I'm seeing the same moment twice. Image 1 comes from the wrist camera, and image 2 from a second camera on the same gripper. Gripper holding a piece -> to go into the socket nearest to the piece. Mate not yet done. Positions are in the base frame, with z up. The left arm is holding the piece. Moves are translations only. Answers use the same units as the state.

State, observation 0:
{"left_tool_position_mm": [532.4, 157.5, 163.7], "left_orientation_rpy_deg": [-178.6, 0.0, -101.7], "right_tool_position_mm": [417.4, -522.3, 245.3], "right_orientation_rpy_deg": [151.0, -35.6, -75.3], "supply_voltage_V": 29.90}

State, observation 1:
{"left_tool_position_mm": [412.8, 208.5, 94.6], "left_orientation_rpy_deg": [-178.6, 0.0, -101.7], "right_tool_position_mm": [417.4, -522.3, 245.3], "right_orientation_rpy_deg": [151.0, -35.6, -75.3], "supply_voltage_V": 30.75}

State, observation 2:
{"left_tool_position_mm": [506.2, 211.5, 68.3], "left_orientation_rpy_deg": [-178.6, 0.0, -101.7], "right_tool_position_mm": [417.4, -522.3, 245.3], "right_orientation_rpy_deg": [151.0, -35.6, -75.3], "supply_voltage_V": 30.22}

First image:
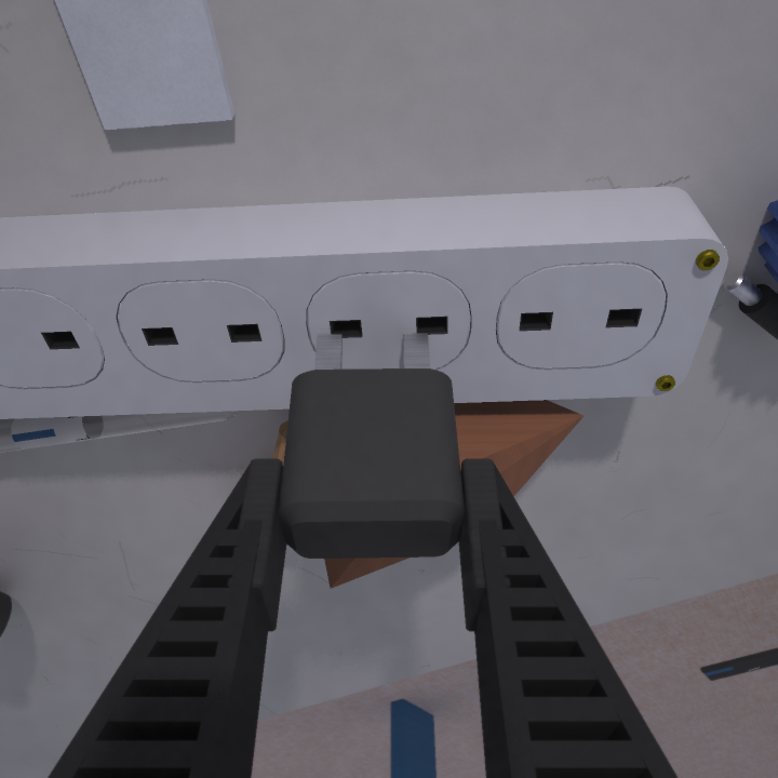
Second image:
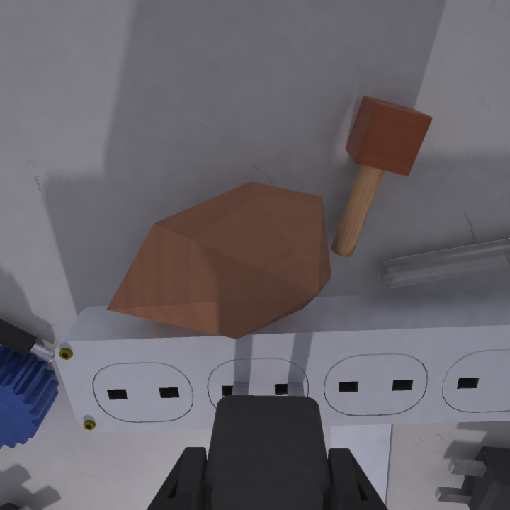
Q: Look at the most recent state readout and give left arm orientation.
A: [-178.6, 0.0, -101.7]
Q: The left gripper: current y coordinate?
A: 211.5
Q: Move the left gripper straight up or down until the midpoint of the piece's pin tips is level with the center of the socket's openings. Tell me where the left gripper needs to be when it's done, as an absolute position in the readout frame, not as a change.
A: [506.2, 211.5, 67.8]
